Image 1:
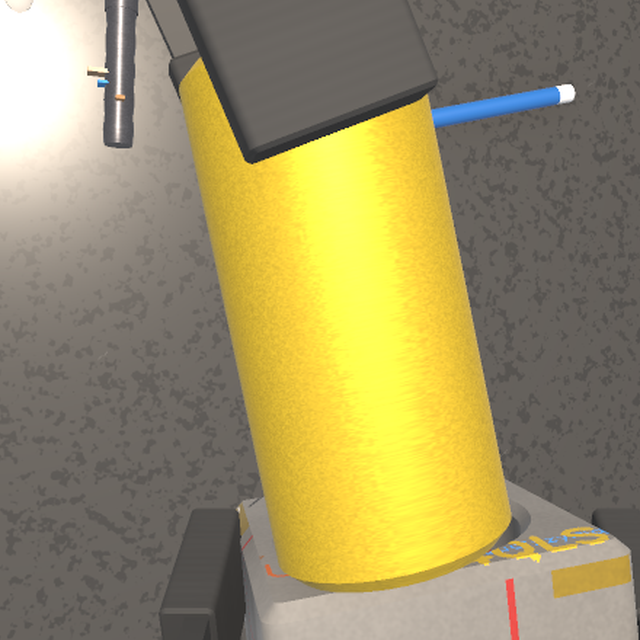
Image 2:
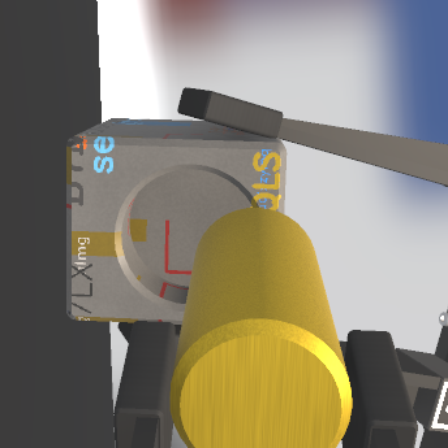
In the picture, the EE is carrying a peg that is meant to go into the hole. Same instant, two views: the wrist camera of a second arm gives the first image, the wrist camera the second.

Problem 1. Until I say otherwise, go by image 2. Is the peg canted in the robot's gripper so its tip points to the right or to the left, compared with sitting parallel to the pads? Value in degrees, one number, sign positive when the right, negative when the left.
1

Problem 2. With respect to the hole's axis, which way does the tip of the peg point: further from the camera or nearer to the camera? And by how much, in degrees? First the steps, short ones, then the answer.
Tip at [255, 262]
50 mm back along its center line: [258, 362]
If it were straight, that would be at [263, 338]
The difference has a component of 24.9 px further from the camera
At about 5.08 px/mm, that's 24.9 / 5.08 = 4.9 mm
Its tail end leans asin(4.9 / 50) = 6° that way, so its tip points nearer to the camera
=> 6° nearer

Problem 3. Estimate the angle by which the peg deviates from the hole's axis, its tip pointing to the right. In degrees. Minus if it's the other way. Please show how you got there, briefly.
Tip at [255, 262]
50 mm back along its center line: [258, 362]
If it were straight, that would be at [263, 338]
The difference has a component of 3.5 px to the left
At about 5.36 px/mm, that's 3.5 / 5.36 = 0.7 mm
Its tail end leans asin(0.7 / 50) = 1° that way, so its tip points to the right
=> 1

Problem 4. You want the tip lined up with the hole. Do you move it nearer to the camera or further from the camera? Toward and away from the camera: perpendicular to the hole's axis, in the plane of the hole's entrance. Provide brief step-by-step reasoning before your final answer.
Image 2: tip at [255, 262], hole at [190, 239]
Image 1: tip at [397, 548], hole at [400, 524]
Let g be the gap along the axis, d the offset away from image 2's camera, and s the offset to the right in image 2
s ≈ 17.0 mm
In image 2 it looks 2.0 mm out along the axis: 0.26 g + 0.95 d - 0.17 s = 2.0
In image 1 it looks -2.9 mm out along the axis: 0.96 g - 0.06 d - 0.28 s = -2.9
Solving: g = 2.2 mm, d = 4.5 mm
=> Nearer
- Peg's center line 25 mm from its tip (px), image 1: [359, 362]
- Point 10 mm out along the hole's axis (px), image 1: [394, 460]
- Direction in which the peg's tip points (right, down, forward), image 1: [0.20, 0.98, 0.04]
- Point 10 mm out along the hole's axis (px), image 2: [187, 249]
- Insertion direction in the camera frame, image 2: [0.05, -0.13, 0.99]
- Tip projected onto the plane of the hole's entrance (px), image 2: [254, 260]
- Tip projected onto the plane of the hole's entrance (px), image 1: [398, 564]

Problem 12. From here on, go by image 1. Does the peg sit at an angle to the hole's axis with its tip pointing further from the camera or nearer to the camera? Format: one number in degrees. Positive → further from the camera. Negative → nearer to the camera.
1

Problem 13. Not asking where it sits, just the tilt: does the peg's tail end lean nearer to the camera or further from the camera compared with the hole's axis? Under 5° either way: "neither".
neither
